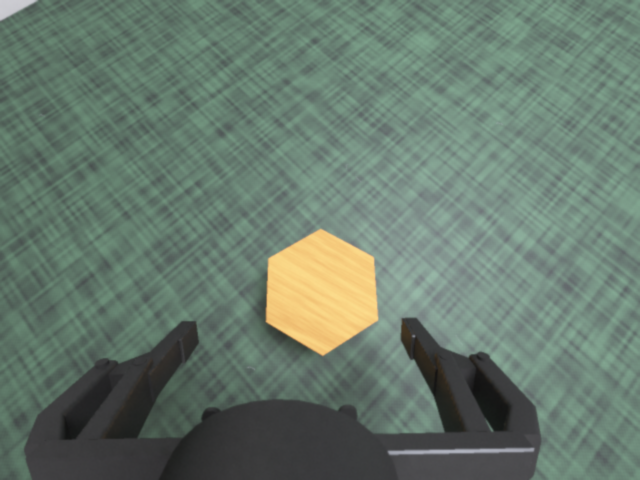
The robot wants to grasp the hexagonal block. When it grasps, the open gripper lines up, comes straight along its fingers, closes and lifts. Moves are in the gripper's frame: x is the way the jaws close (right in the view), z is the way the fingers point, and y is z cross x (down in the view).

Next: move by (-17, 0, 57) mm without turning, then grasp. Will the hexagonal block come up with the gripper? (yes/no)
no

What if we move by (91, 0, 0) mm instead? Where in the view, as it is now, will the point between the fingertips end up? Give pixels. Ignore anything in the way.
(470, 327)

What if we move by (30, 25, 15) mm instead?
(352, 352)

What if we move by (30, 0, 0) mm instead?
(355, 329)
